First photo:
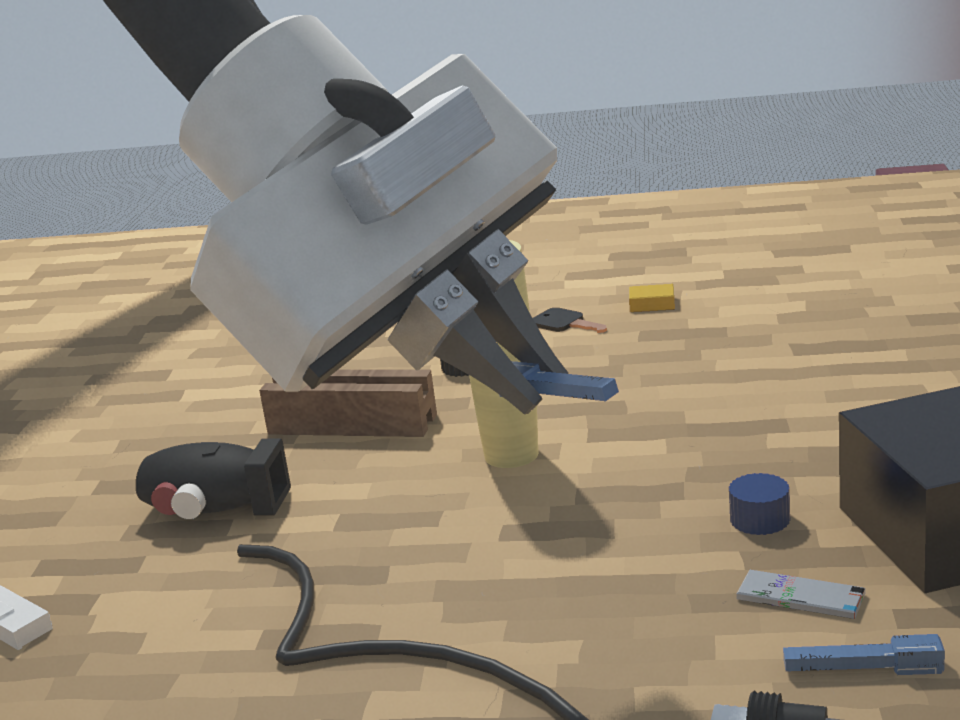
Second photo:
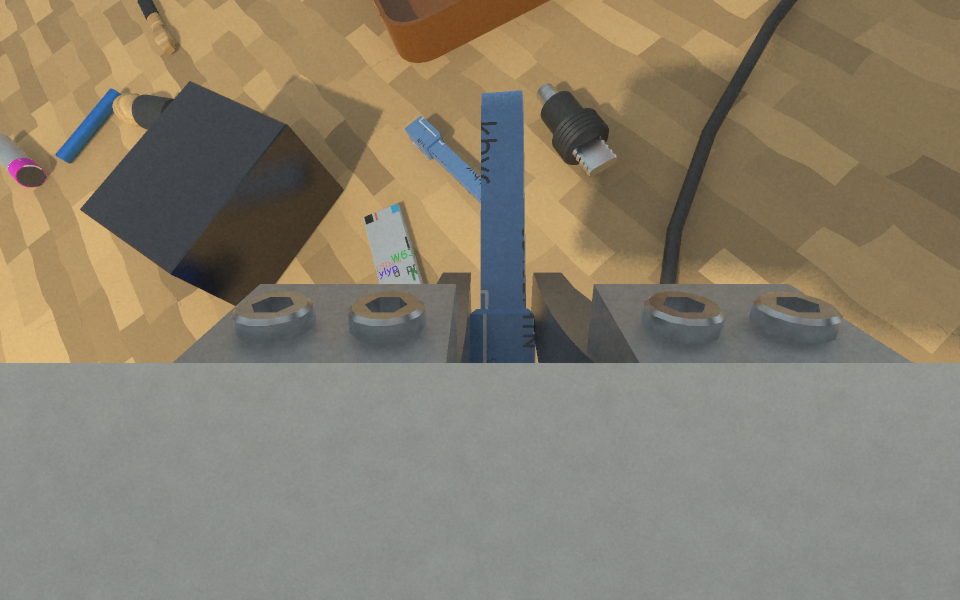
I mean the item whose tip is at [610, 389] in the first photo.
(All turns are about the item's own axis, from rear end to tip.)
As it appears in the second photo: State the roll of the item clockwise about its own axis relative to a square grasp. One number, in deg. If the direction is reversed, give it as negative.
-7.4

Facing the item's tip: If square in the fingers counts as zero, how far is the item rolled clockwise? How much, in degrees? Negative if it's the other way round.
7.4

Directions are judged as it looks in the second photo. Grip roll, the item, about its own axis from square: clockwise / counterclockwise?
Counterclockwise

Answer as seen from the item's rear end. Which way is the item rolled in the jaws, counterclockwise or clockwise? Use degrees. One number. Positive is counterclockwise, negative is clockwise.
7.4
